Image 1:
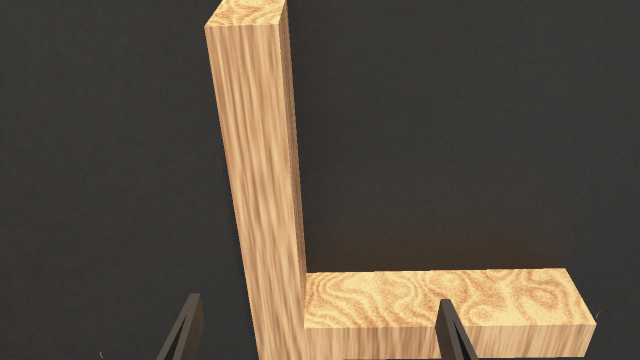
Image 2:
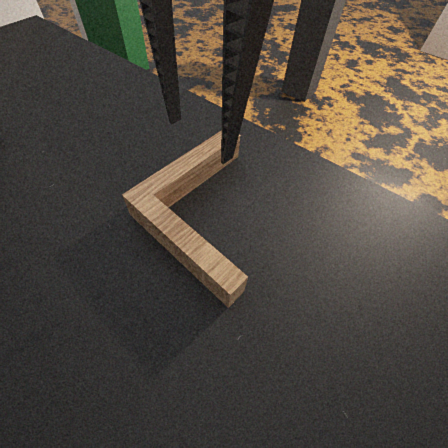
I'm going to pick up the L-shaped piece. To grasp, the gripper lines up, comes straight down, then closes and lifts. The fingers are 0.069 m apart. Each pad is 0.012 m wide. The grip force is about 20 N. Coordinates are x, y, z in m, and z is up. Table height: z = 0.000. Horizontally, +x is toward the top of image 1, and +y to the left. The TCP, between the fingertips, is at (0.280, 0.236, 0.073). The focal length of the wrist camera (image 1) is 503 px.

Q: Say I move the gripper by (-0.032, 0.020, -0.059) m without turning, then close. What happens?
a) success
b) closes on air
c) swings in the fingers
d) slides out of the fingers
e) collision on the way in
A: a

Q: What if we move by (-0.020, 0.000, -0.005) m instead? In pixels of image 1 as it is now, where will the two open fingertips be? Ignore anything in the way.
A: (213, 338) and (426, 343)

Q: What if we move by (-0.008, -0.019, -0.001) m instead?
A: (268, 324) and (495, 329)

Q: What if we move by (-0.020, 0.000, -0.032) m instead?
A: (227, 279) and (415, 283)

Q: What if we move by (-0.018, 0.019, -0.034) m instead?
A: (178, 272) and (364, 276)
